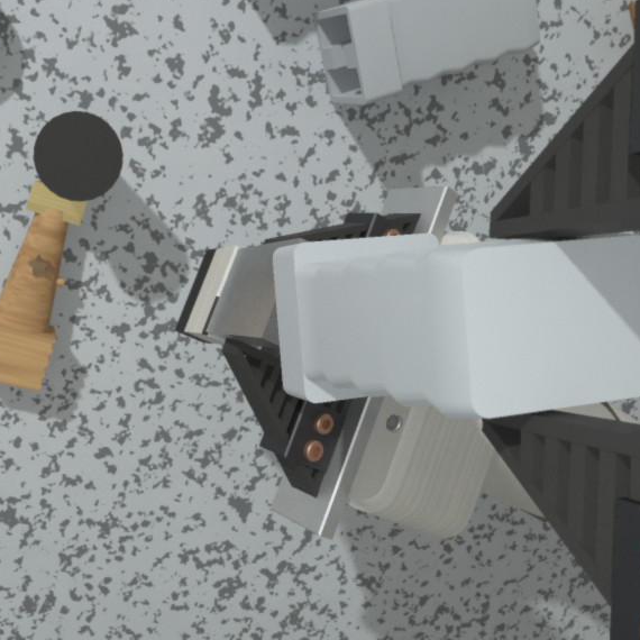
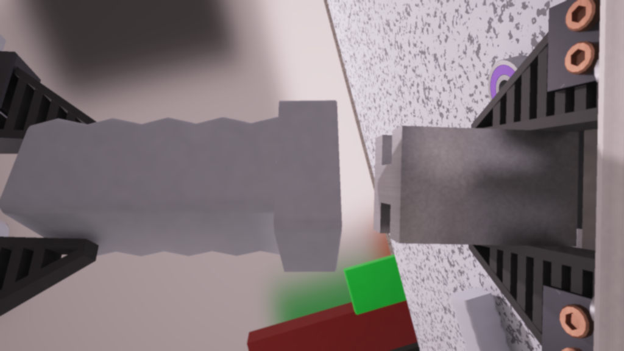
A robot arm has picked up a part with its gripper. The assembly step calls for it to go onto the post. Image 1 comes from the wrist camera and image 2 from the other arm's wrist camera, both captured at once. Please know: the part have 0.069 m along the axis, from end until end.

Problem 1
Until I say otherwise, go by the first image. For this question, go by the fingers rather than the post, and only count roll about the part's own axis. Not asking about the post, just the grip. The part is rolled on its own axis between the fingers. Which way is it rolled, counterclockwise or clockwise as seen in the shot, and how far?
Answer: Counterclockwise, 7°
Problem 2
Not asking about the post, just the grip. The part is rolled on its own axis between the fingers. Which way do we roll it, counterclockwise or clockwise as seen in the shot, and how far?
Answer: Clockwise, 7°
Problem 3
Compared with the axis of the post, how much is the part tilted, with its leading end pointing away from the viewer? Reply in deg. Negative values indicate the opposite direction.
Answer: +5
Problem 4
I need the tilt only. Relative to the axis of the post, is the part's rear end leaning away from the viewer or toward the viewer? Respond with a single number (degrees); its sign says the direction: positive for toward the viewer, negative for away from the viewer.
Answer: +5
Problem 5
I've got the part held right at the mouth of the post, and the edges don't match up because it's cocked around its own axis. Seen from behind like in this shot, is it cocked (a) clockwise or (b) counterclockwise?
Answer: b
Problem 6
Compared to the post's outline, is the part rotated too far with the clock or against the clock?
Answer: against
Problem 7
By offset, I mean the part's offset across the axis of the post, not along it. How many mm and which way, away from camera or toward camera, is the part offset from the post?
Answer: 1.3 mm toward the camera.
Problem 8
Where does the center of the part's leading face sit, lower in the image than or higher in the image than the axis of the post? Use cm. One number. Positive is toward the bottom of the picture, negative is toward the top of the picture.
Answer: +0.16
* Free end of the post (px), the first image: (325, 308)
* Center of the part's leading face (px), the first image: (346, 315)
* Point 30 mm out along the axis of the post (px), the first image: (397, 309)
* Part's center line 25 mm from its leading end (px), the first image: (401, 317)
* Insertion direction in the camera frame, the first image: [-0.33, -0.02, 0.94]
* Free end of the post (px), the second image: (385, 184)
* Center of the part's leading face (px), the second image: (336, 190)
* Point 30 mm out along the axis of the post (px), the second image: (261, 180)
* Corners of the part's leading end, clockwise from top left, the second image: (337, 95), (342, 228), (335, 274), (332, 166)
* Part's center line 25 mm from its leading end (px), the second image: (233, 191)
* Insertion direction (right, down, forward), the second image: [1.00, 0.03, 0.06]
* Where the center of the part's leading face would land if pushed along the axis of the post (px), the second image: (385, 191)
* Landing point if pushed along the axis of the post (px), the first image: (320, 314)
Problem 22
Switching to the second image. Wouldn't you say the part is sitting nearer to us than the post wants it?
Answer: No
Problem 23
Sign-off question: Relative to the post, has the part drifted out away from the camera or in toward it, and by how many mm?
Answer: Out away from the camera, 0.6 mm
